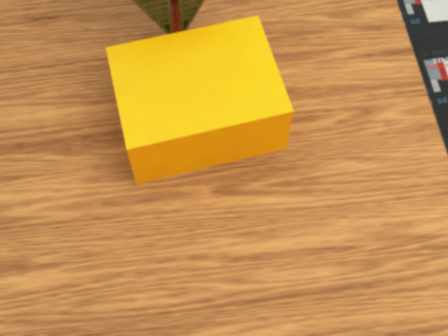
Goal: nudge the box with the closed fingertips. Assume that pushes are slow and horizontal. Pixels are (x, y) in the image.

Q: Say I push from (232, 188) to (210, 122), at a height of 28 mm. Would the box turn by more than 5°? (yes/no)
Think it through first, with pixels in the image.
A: In the image, it goes mostly up.
The center of mass is at (197, 99). Projected to the push's height, it's at (197, 94).
The push's line passes through the center of mass.
Pushing up, through the center of mass, slides it with almost no turn.
Answer: no
